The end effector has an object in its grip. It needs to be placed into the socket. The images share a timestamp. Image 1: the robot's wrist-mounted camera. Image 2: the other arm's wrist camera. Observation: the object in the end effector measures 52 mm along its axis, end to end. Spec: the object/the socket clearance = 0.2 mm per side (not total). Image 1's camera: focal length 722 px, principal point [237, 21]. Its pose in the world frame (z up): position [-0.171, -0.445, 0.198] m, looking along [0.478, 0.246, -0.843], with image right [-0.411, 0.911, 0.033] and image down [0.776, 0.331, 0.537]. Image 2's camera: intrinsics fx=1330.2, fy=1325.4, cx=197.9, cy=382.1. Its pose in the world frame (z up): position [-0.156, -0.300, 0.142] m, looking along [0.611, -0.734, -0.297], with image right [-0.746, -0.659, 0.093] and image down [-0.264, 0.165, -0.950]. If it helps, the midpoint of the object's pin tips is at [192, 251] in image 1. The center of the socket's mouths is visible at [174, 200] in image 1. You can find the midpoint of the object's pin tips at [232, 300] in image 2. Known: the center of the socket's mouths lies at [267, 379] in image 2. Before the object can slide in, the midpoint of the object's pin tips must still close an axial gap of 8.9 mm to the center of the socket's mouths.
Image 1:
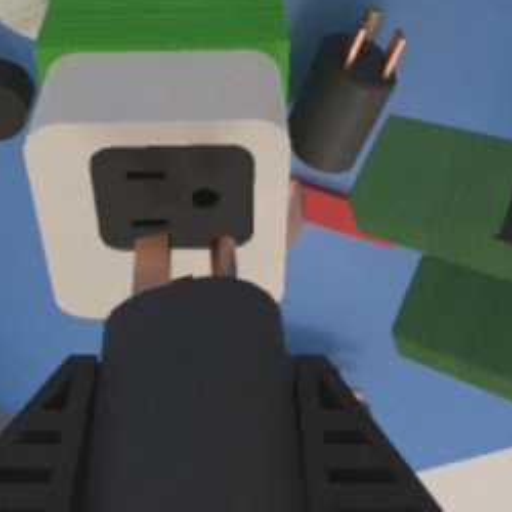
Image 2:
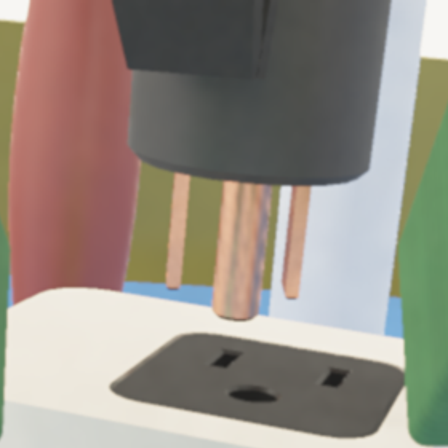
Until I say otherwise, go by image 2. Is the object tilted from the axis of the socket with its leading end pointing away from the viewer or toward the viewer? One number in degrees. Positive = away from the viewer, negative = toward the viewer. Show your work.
Leading end at [232, 300]
20 mm back along its center line: [251, 109]
If it were straight, that would be at [252, 109]
The difference has a component of 0.6 px toward the viewer
At about 0.99 px/mm, that's 0.6 / 0.99 = 0.6 mm
Its back end leans asin(0.6 / 20) = 2° that way, so its leading end points away from the viewer
Final answer: 2
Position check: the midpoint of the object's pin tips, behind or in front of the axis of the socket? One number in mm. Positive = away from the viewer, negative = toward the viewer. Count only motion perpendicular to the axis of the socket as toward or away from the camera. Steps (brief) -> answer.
Image 2: leading end at [232, 300], socket at [267, 379]
Image 1: leading end at [192, 251], socket at [174, 200]
Let g be the gap along the axis, d the offset away from image 2's camera, and s the offset to the right in image 2
s ≈ -4.5 mm
In image 2 it looks 7.8 mm out along the axis: 0.96 g + 0.29 d = 7.8
In image 1 it looks 3.8 mm across the axis (right is positive): -0.95 d - 0.31 s = 3.8
Solving: g = 8.9 mm, d = -2.5 mm
Final answer: -2.5
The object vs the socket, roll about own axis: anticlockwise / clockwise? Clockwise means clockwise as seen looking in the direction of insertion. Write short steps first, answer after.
Across its leading end, its midline runs from [165, 295] to [299, 306]
Matched to the socket, that would run from [168, 290] to [298, 311]
So it's rolled about 18° anticlockwise
Final answer: Anticlockwise
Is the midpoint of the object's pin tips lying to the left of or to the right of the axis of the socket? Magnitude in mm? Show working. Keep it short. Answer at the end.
Leading end at [232, 300], socket at [267, 379]
Gap along the axis ≈ 8.9 mm
Pushed straight in, it lands at [224, 381]
Its miss has a component of 42.1 px to the left
Scale that way ≈ 9.27 px/mm
Offset = 42.1 / 9.27 = 4.5 mm
Final answer: Left, 4.5 mm
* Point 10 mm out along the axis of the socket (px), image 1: [172, 242]
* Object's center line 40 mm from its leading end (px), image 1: [195, 484]
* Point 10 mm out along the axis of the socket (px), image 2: [277, 290]
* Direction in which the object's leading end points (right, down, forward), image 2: [-0.09, 0.94, 0.33]
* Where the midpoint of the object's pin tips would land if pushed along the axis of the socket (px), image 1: [193, 214]
